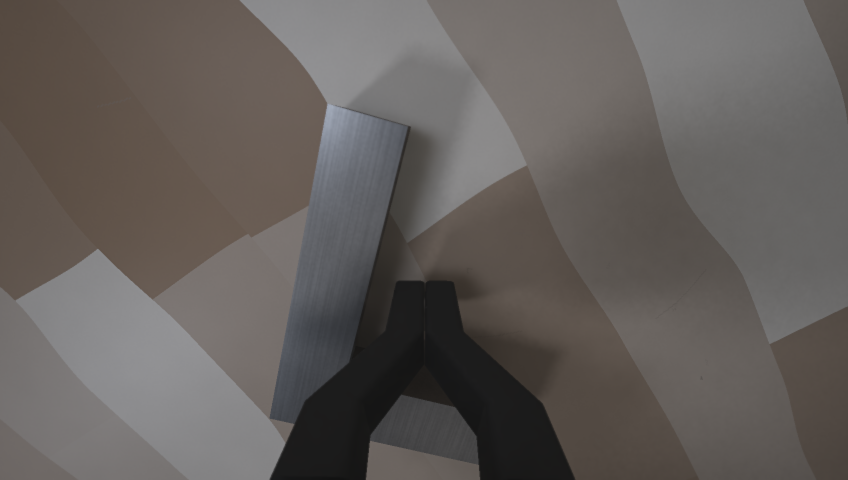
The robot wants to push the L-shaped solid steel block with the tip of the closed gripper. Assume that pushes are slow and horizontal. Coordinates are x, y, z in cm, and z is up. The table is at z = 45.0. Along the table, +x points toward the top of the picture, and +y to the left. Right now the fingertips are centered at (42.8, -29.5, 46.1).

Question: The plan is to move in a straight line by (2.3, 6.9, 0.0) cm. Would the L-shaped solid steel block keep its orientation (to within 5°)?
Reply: No
